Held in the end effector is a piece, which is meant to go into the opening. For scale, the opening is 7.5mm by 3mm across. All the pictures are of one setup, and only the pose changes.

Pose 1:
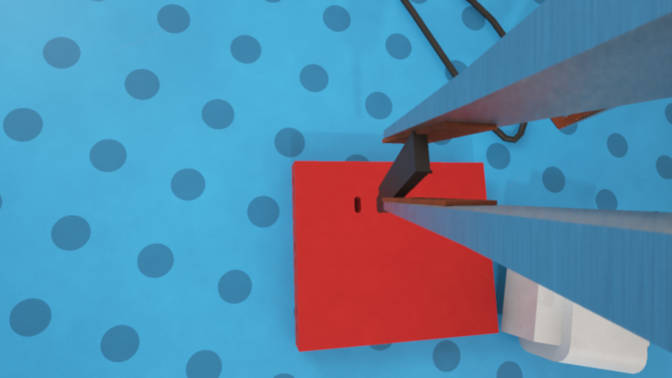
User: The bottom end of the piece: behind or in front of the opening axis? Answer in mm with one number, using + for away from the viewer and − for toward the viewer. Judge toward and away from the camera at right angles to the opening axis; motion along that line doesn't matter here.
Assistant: +1.4
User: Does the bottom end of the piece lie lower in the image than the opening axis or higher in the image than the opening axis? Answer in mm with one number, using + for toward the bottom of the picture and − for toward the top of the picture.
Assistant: +3.2
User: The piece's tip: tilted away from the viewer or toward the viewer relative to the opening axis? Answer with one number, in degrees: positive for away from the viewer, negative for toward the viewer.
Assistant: +2
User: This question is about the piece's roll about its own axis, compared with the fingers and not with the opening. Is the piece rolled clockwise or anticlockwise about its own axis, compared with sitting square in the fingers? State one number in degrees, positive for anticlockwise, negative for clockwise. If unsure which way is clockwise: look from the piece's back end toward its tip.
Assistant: -2
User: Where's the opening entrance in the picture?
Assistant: (357, 204)
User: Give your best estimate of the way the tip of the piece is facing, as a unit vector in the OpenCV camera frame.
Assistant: [-0.11, 0.31, 0.95]

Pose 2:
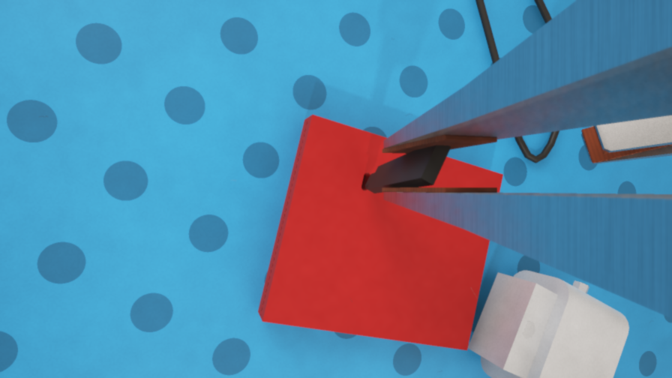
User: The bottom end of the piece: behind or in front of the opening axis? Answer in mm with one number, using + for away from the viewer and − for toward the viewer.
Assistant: +0.1
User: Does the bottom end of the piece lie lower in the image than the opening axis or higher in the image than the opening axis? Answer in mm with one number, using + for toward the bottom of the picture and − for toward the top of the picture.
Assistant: 0.0
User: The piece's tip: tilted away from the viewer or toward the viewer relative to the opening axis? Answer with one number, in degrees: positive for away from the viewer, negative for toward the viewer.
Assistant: +4
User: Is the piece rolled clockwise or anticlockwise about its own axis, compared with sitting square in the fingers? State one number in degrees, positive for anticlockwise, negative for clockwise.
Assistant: -29
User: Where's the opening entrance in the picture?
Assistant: (366, 181)
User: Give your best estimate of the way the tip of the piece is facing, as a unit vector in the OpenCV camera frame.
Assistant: [-0.25, 0.08, 0.97]

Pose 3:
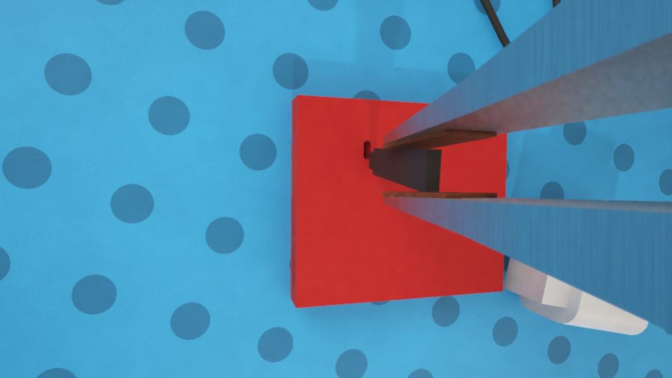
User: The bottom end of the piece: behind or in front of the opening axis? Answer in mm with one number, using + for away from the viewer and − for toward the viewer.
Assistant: +1.4
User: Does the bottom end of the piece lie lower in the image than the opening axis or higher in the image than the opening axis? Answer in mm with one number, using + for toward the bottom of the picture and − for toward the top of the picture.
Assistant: +4.3
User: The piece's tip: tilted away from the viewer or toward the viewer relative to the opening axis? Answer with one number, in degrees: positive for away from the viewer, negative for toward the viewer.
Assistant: +4
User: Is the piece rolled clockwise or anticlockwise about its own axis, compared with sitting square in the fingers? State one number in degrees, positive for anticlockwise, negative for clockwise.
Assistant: 0
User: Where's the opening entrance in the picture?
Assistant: (367, 150)
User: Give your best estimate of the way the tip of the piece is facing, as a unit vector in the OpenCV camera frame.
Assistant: [-0.22, -0.12, 0.97]

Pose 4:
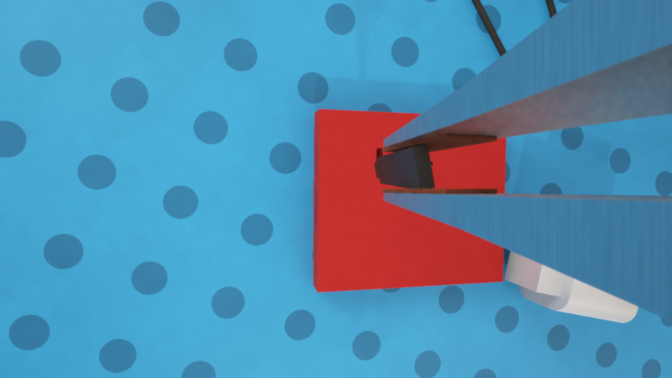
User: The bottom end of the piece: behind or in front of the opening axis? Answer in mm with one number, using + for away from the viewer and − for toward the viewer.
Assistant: -8.7
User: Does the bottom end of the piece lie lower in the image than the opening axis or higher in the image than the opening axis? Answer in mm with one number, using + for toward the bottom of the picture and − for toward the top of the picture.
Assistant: +5.9
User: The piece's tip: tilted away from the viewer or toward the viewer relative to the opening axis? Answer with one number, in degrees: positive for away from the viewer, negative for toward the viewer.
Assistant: +6
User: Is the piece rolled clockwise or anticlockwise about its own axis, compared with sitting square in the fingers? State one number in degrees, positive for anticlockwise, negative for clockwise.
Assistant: +11
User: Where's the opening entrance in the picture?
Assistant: (379, 155)
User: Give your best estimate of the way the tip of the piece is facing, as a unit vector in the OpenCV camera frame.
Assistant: [-0.13, -0.03, 0.99]

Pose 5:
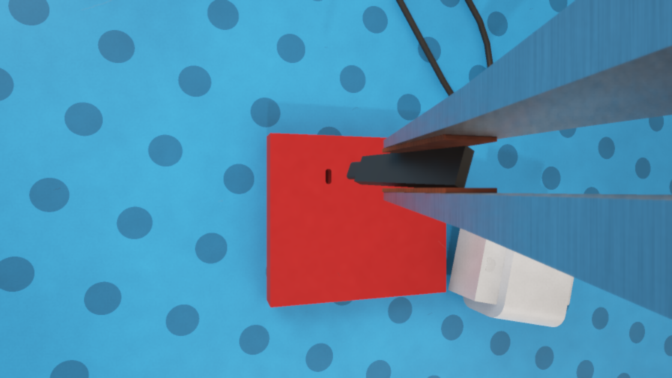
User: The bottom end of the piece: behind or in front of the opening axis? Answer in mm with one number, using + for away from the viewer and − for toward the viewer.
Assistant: -2.9
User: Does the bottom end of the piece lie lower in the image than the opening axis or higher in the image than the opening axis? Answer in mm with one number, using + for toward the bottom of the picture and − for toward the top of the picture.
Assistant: -1.3
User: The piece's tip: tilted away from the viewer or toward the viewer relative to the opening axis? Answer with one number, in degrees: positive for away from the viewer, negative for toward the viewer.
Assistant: -16
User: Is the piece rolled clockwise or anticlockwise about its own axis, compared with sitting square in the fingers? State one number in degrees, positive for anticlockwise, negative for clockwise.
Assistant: -21
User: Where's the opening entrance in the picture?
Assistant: (328, 176)
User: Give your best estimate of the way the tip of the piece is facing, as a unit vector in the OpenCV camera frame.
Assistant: [-0.56, -0.02, 0.83]

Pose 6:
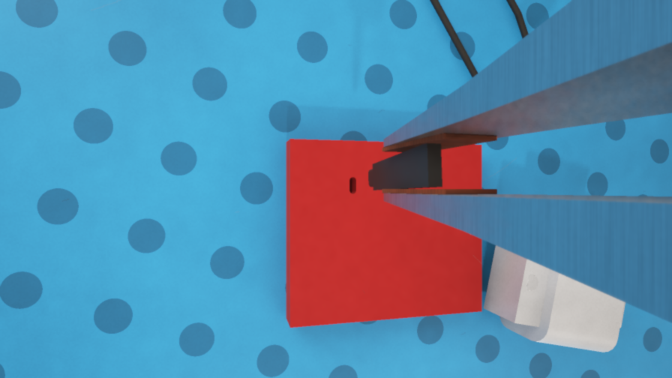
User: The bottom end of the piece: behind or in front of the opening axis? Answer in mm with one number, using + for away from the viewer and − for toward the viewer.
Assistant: +1.5
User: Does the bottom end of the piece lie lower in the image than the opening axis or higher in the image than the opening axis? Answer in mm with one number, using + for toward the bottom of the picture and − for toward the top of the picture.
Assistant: -2.5
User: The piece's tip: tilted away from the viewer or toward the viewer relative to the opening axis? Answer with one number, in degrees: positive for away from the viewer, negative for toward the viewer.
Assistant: +1
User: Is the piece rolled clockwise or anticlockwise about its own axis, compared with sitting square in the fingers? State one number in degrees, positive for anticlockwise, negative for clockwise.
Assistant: +1
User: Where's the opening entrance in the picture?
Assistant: (352, 185)
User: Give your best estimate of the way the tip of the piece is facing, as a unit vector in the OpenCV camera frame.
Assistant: [-0.23, 0.04, 0.97]

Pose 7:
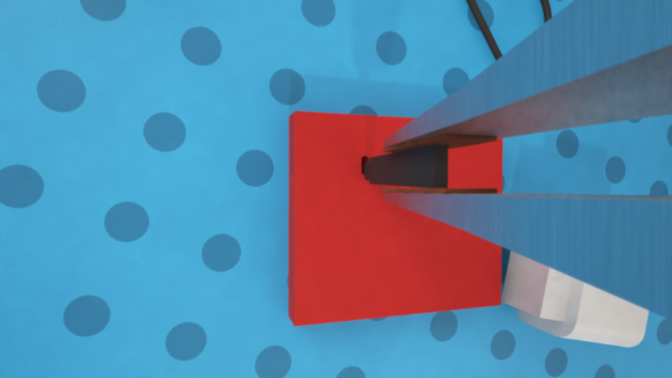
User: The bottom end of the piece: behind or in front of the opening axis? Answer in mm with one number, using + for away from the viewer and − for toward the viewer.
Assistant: +0.6
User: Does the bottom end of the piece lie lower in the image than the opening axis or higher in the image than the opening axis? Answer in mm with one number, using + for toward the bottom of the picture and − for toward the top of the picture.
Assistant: +2.4
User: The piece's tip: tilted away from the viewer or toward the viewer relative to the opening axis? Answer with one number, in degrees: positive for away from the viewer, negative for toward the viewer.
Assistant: 0
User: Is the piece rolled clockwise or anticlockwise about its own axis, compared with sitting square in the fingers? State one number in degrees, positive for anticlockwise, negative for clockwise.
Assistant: 0
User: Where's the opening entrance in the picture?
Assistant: (365, 165)
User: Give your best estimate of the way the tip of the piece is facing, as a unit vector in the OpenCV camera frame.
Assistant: [-0.30, -0.02, 0.95]
